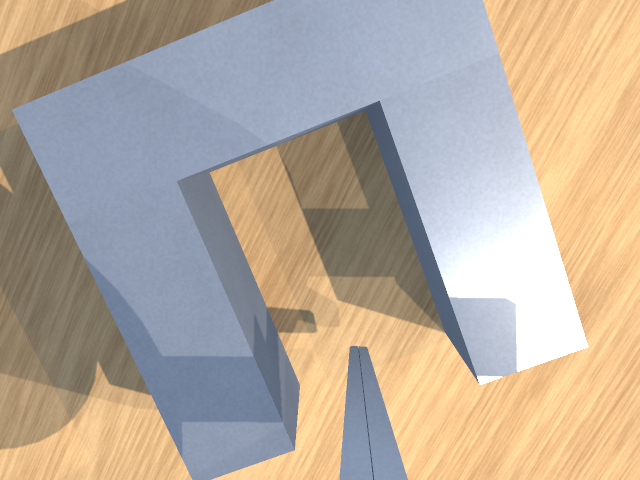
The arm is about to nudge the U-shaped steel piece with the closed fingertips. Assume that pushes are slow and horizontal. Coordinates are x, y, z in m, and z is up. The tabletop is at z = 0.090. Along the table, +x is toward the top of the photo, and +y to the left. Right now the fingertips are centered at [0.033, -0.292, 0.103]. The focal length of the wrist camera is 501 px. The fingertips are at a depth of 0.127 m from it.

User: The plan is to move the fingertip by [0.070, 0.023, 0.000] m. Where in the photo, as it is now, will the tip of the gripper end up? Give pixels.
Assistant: [262, 65]

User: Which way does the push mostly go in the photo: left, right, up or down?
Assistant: up

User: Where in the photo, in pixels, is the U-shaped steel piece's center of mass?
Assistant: [304, 197]

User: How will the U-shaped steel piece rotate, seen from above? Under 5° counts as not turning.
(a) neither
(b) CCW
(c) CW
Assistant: a

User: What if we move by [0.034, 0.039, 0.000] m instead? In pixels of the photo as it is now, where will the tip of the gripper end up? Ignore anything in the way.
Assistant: [199, 223]

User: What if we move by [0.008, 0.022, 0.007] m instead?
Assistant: [267, 333]
